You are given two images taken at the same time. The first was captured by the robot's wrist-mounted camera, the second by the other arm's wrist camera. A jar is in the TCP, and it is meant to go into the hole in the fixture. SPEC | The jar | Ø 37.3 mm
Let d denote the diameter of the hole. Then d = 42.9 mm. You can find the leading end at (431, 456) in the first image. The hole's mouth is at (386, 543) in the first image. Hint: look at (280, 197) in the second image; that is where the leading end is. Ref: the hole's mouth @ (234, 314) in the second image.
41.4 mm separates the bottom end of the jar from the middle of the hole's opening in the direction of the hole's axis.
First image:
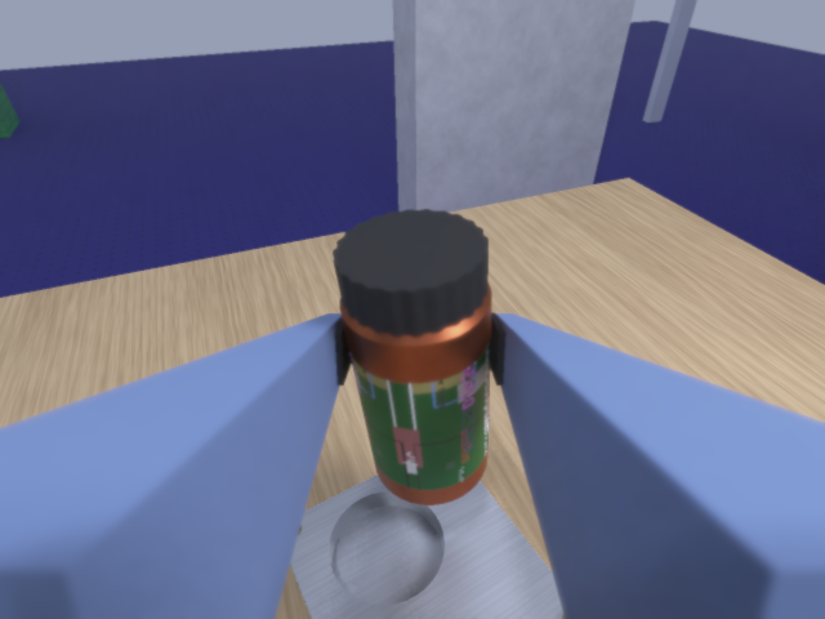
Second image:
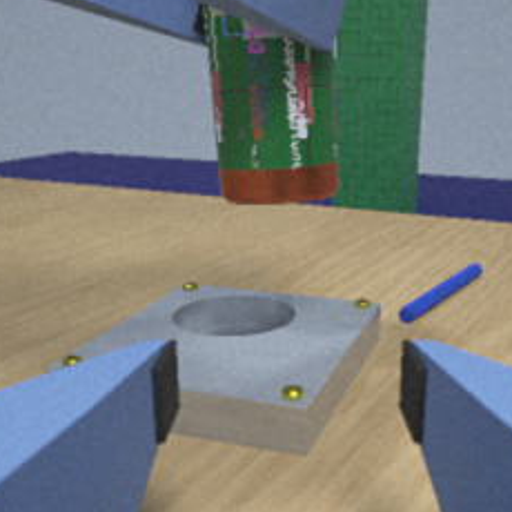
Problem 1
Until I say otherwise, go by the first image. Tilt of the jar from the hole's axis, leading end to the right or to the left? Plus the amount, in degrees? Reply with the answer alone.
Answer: Right, 4 degrees

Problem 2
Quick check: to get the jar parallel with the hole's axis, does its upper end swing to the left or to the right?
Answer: Right
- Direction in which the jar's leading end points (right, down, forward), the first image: [0.07, 0.77, 0.64]
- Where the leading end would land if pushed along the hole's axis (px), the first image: (429, 521)
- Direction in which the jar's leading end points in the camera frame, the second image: [0.06, 0.94, 0.34]
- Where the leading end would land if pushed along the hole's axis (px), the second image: (282, 320)

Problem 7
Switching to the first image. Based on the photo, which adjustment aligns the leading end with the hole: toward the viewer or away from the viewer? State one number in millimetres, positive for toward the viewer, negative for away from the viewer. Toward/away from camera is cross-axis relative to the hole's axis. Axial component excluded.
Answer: 7.6
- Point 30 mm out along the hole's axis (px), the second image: (230, 228)
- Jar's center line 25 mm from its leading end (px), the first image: (426, 407)
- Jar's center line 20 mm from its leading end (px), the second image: (276, 131)

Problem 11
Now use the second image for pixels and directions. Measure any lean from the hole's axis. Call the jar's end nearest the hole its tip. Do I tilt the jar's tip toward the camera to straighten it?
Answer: No.

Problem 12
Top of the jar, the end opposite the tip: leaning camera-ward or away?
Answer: Away
